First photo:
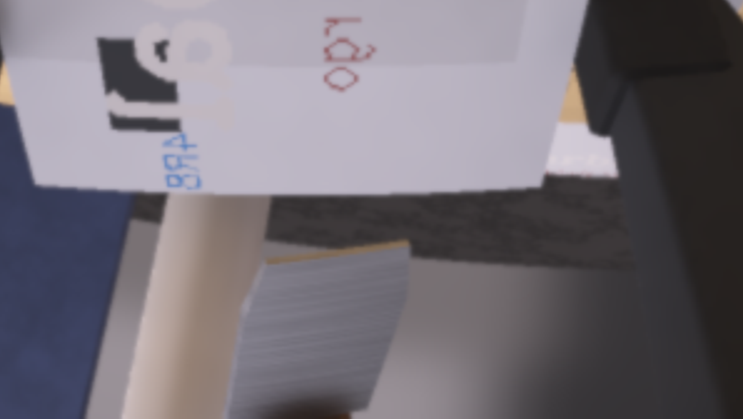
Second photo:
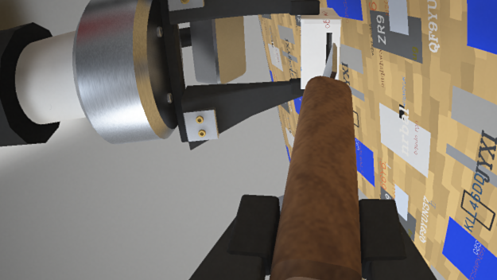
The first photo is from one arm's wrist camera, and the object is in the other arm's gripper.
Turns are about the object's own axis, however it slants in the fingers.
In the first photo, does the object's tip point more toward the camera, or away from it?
Toward
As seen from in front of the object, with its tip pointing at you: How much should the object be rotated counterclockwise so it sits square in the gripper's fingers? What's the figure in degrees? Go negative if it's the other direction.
-14
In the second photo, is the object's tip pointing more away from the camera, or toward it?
Away
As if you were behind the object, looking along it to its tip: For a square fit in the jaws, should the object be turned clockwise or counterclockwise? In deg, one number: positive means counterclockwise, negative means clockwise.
+14
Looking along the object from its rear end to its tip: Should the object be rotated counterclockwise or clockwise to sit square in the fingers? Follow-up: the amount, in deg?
14° counterclockwise
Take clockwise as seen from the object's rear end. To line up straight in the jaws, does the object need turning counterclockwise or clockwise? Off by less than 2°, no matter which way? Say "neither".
Counterclockwise
